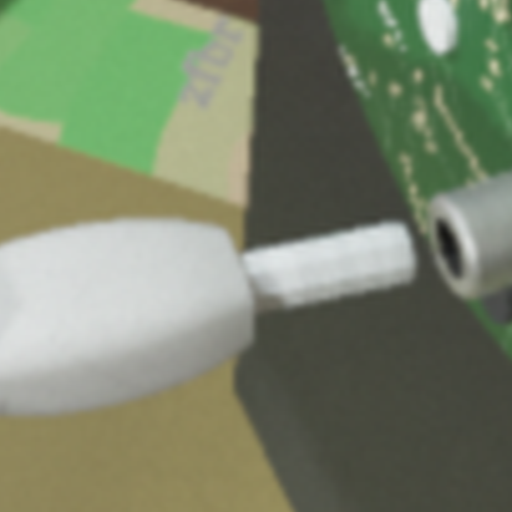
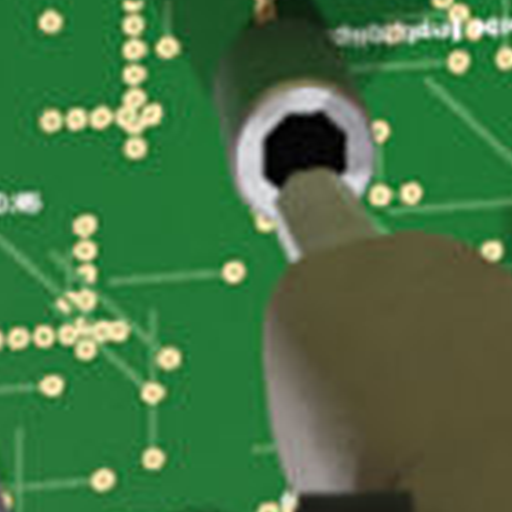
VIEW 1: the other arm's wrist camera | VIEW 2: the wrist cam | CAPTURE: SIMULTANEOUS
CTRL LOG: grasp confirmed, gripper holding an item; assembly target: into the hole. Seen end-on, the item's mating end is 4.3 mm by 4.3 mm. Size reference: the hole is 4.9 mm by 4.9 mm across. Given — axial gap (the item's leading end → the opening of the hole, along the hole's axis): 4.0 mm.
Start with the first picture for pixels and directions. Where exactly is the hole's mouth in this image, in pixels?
(449, 249)
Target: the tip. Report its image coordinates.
(403, 252)
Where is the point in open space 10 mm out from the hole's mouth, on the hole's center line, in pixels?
(329, 289)
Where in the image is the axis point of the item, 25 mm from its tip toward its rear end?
(83, 317)
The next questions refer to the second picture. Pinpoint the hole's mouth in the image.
(304, 154)
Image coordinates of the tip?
(312, 207)
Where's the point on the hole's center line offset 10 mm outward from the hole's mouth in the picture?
(322, 210)
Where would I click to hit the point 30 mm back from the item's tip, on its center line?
(445, 445)
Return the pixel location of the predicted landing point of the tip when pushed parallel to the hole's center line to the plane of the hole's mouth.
(305, 185)
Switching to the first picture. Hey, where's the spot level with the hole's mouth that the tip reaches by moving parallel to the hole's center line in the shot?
(451, 235)
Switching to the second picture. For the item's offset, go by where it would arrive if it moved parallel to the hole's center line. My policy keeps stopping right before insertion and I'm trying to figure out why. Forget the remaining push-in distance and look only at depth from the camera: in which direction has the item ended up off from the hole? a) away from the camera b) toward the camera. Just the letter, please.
a
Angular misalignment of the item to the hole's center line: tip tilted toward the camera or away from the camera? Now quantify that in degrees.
toward, 5 deg
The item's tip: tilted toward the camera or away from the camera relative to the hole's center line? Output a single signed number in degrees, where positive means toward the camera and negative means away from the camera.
5
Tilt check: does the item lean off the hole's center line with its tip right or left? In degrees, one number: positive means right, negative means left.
-4
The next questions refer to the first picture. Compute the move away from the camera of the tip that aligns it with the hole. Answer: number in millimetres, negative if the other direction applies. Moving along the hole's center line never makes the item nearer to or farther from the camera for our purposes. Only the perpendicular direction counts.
1.4
